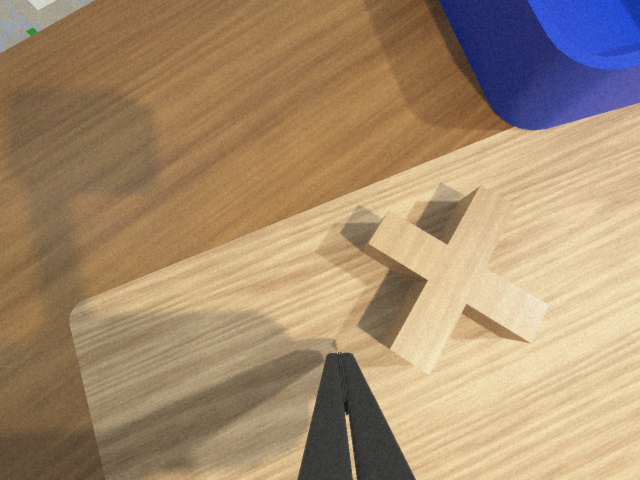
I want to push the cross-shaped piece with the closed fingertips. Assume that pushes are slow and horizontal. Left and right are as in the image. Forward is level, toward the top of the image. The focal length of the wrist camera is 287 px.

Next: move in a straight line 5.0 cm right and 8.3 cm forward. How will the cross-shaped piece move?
It slides, and turns clockwise by about 50° (seen from above).

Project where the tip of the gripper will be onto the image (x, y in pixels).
(427, 198)

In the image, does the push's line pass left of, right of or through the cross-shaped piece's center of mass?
Left of it

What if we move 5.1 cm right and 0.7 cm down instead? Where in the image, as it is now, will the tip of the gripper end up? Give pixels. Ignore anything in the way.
(437, 355)

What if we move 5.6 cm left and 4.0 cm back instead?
(220, 449)

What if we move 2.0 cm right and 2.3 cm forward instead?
(378, 309)

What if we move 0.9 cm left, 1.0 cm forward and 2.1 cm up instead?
(320, 341)
